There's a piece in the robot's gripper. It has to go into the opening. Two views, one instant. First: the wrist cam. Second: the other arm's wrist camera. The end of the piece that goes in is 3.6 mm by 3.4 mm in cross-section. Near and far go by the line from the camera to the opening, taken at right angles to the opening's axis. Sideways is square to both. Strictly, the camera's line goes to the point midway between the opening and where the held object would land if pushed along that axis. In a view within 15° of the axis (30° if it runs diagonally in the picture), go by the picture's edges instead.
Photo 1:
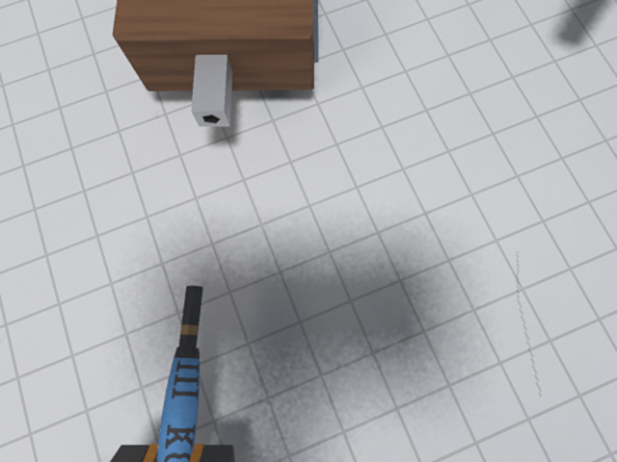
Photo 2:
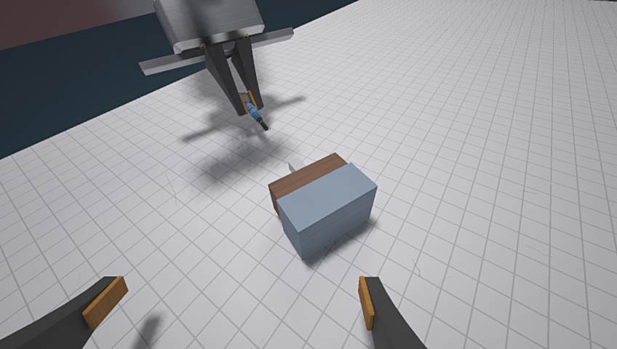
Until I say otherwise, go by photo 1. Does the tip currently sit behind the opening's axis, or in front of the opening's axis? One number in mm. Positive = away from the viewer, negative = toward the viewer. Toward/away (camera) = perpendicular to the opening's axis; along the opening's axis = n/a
-3
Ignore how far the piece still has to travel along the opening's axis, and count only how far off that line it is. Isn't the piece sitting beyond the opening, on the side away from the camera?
No
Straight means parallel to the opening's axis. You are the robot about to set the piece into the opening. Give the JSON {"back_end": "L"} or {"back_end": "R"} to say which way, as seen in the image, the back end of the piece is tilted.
{"back_end": "L"}
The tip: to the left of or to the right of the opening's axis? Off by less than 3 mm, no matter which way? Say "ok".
ok
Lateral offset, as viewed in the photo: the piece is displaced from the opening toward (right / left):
Left
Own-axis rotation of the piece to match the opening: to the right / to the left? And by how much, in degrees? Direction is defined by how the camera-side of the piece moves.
15° right
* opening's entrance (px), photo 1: [211, 119]
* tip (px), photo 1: [195, 286]
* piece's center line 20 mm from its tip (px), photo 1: [183, 386]
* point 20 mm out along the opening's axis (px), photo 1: [206, 197]
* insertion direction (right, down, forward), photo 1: [0.00, -0.96, 0.28]
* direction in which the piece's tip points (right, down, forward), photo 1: [0.04, -0.95, 0.30]
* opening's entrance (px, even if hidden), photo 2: [293, 163]
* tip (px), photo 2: [266, 129]
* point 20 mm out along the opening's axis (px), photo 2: [279, 147]
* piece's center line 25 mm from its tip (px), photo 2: [254, 113]
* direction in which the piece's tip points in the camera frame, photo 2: [0.49, 0.63, -0.60]
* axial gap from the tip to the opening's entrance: 41 mm
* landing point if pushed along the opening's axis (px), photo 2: [293, 159]
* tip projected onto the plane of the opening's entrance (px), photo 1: [207, 113]
